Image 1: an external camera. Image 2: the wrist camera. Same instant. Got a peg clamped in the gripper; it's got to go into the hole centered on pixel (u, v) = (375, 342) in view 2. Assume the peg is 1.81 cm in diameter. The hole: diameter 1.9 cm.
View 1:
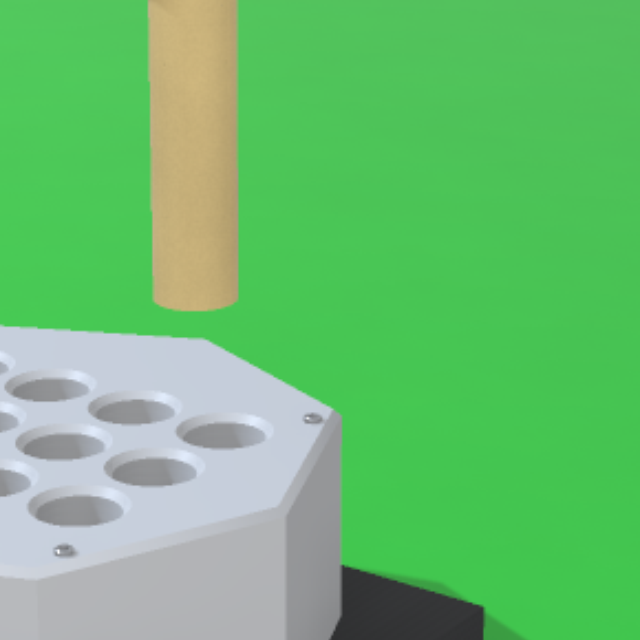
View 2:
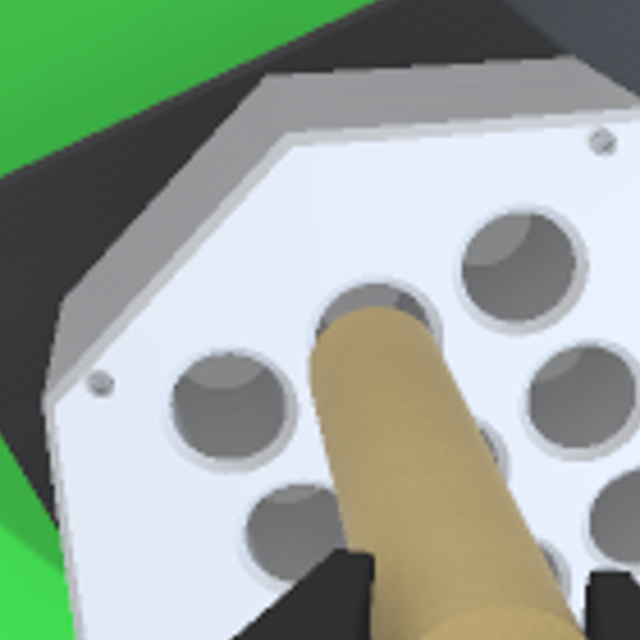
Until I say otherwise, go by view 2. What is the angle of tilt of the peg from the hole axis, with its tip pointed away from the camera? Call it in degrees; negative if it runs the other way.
0
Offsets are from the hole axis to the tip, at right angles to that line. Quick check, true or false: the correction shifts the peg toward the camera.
False
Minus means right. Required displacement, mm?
-1.5 mm
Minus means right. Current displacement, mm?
1.5 mm
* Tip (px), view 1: x=195, y=297
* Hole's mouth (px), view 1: x=154, y=466
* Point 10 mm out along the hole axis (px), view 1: x=153, y=425
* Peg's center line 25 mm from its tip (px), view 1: x=194, y=184
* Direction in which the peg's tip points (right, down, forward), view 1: [0.05, 0.93, 0.37]
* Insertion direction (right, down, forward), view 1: [0.06, 0.93, 0.37]
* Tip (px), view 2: x=375, y=370
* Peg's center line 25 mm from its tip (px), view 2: x=401, y=442
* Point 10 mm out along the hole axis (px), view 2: x=383, y=363
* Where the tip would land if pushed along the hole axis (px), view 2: x=341, y=278
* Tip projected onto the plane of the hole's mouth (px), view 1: x=198, y=478
